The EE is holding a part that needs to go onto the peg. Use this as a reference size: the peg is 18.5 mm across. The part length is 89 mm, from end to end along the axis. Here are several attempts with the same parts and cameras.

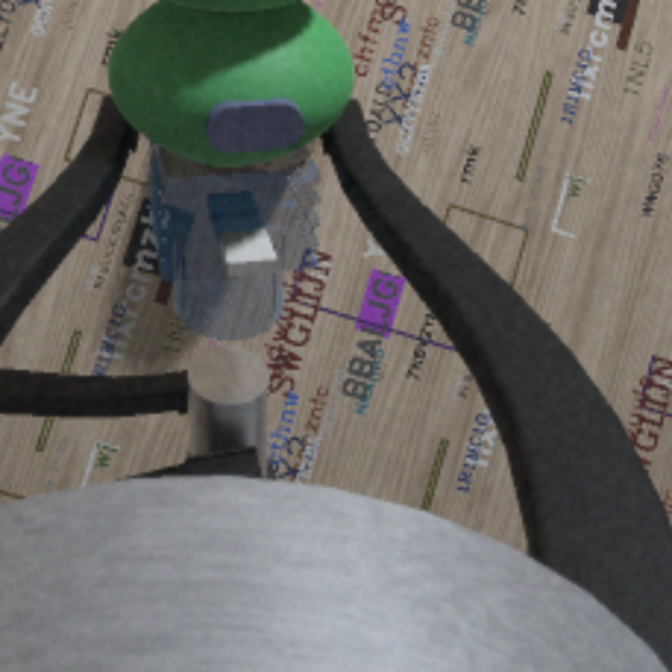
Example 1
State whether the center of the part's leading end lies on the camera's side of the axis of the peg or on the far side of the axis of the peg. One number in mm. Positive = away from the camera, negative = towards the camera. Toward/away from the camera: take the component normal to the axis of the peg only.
0
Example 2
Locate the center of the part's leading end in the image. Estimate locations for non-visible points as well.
(228, 305)

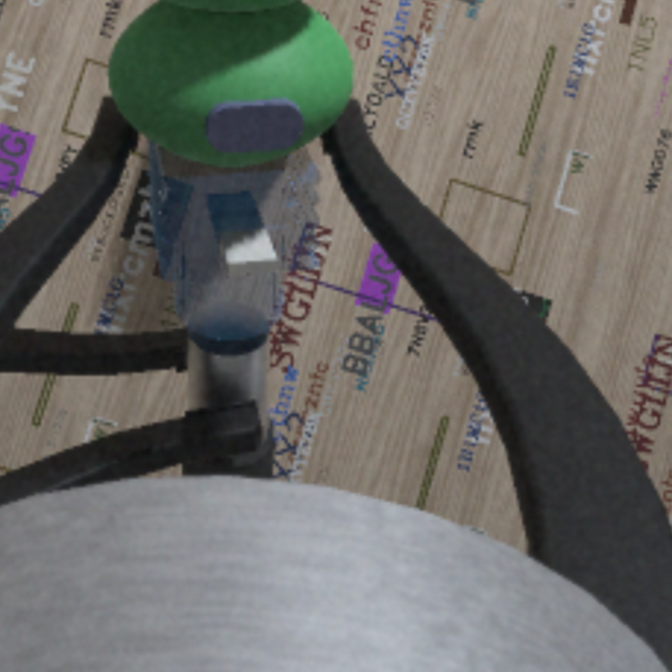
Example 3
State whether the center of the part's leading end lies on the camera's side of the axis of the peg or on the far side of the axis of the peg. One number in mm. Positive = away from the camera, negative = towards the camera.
0
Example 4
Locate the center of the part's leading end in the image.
(228, 305)

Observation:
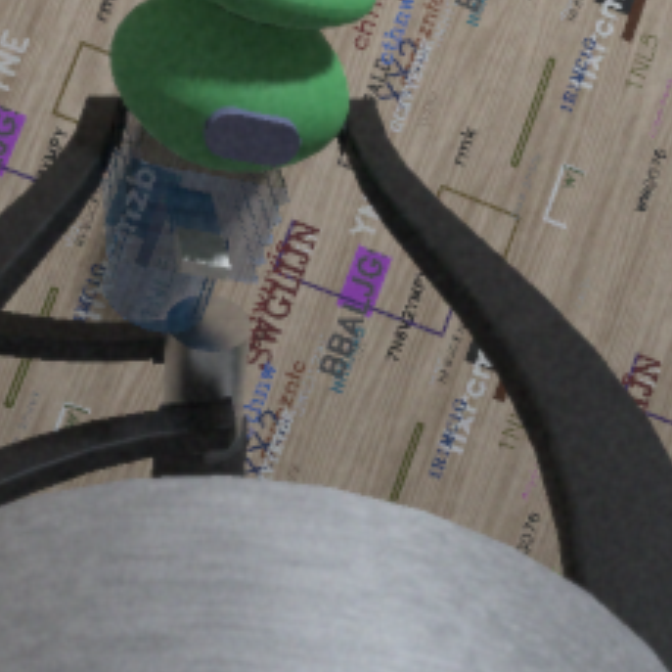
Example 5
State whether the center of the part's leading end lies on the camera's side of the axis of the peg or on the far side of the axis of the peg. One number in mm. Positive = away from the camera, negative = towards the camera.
3
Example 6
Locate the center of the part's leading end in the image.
(153, 294)

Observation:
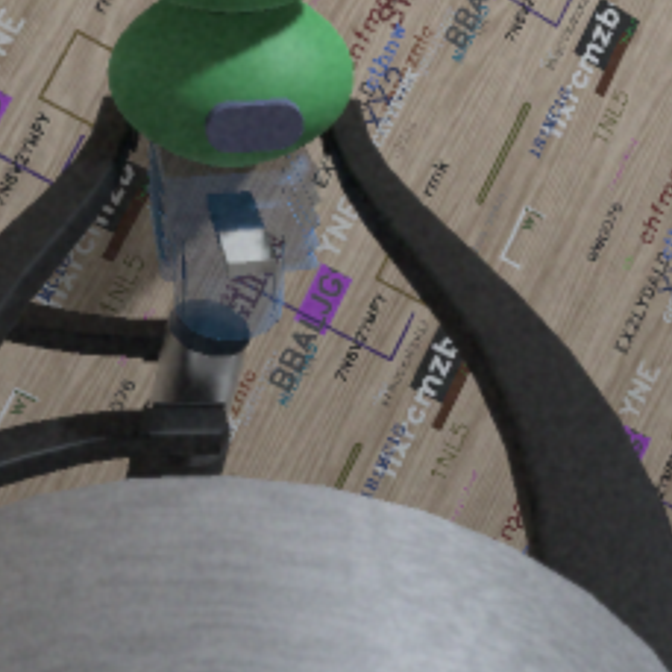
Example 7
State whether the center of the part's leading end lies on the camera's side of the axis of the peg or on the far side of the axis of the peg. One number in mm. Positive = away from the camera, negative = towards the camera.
3
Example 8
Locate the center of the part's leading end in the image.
(228, 305)

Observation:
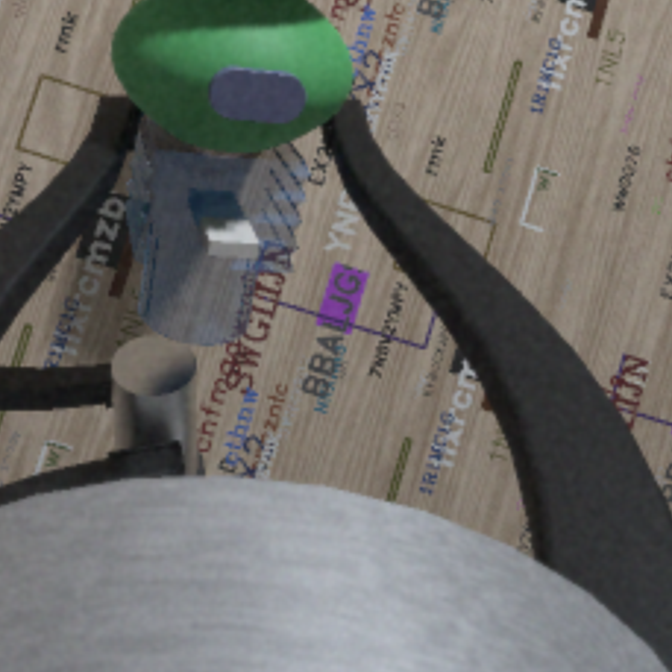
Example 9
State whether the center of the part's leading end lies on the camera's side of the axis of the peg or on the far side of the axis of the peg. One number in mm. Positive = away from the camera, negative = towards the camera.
1
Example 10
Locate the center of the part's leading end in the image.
(193, 315)

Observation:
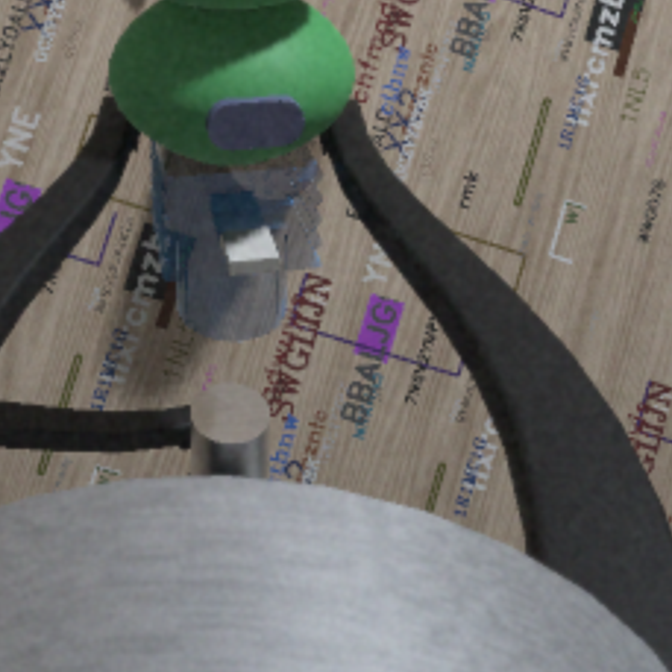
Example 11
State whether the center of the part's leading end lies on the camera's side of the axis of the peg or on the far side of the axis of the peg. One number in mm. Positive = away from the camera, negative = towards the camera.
0
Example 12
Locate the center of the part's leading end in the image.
(231, 306)

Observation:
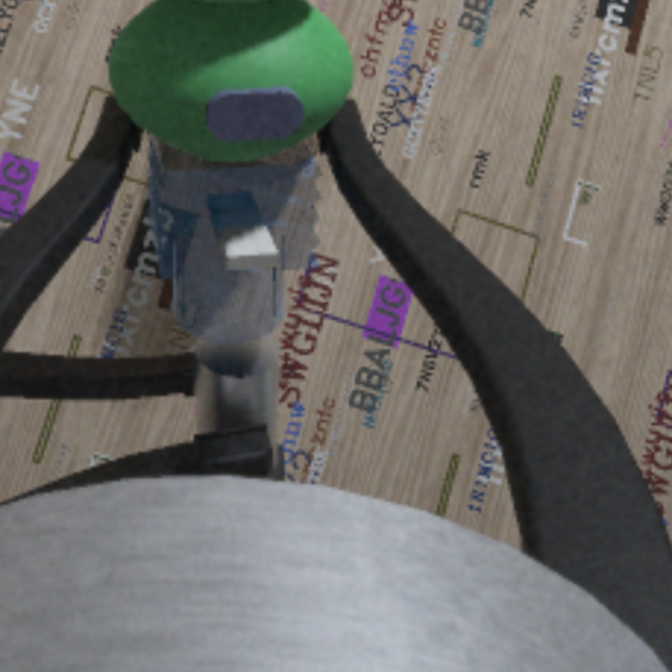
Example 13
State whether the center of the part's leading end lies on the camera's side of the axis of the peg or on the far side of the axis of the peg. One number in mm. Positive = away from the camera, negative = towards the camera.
1
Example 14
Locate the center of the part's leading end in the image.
(228, 310)

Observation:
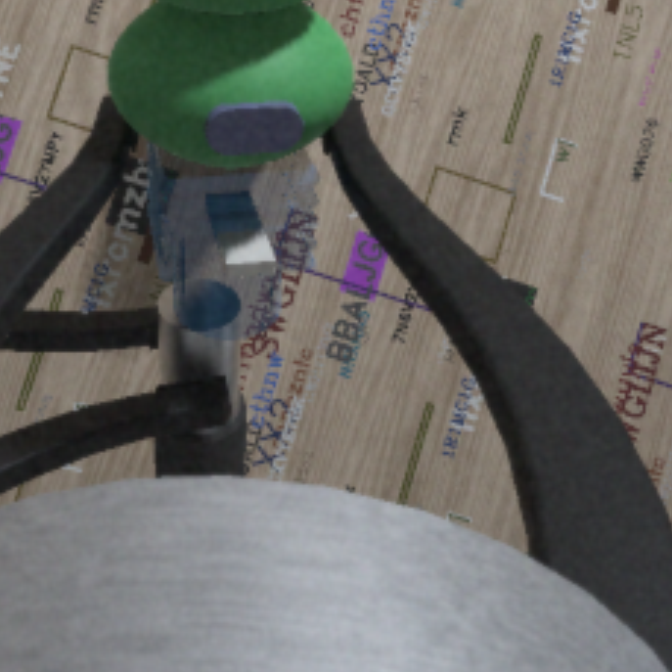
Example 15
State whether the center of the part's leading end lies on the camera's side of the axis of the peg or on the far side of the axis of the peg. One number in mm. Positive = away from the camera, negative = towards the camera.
-2
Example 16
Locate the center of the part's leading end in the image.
(226, 304)
